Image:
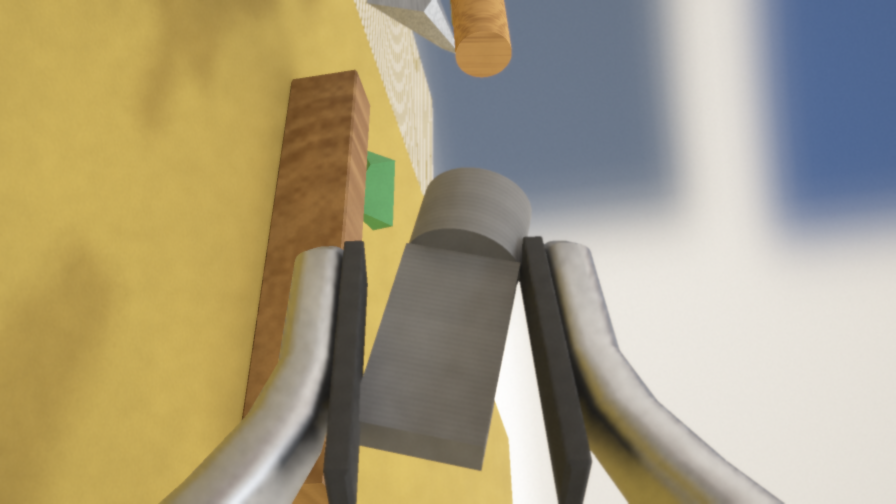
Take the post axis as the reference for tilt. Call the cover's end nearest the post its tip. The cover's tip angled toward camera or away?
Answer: away

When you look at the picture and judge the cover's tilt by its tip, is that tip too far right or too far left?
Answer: The tip is too far right.

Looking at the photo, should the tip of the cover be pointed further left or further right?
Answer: It should be pointed further left.

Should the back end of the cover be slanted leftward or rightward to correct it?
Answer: It should be slanted rightward.

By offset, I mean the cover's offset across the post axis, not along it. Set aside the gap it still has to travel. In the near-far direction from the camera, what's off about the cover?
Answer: It's too far from the camera.

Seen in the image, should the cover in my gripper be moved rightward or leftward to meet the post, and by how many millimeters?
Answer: Rightward, 3.0 mm

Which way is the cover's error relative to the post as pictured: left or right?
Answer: Left
